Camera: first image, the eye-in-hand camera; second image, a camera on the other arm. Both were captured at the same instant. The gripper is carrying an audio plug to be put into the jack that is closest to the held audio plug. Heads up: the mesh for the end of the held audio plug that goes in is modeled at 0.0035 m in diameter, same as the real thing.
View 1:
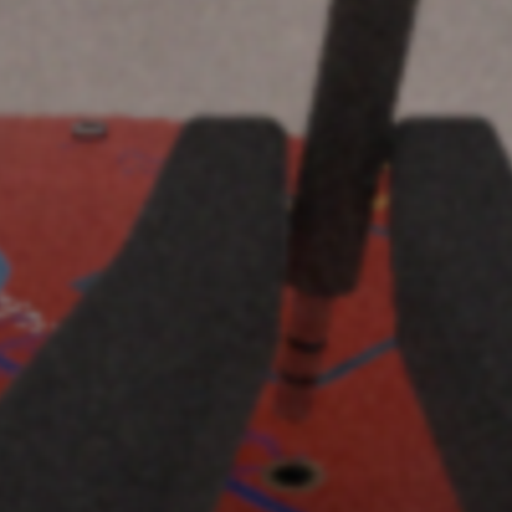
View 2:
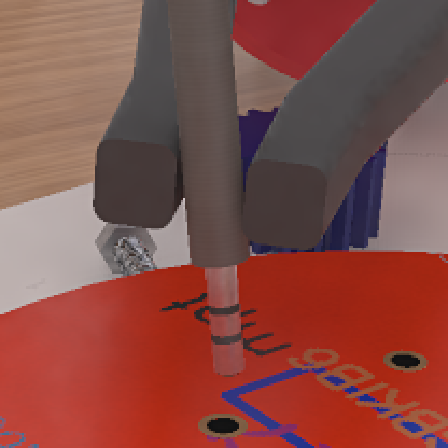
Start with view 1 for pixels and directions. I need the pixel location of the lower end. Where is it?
(290, 415)
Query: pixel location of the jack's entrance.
(292, 475)
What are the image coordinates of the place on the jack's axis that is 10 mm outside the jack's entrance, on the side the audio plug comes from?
(293, 376)
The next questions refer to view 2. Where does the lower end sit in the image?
(229, 373)
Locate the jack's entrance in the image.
(223, 425)
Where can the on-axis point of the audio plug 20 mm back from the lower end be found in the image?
(215, 208)
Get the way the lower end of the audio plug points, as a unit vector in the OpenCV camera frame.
[0.04, 0.97, 0.23]
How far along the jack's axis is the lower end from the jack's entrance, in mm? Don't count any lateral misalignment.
6.5 mm
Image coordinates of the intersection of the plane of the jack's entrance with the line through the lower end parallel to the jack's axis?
(225, 423)
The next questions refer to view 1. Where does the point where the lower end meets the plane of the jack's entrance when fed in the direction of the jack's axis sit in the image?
(290, 479)
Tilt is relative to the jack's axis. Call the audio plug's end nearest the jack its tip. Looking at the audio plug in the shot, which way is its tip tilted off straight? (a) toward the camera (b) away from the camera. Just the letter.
b
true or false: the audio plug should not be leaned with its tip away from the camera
true
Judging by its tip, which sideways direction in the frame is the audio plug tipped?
Left
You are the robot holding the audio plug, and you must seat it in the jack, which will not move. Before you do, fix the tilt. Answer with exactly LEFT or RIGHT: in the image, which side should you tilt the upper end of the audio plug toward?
LEFT
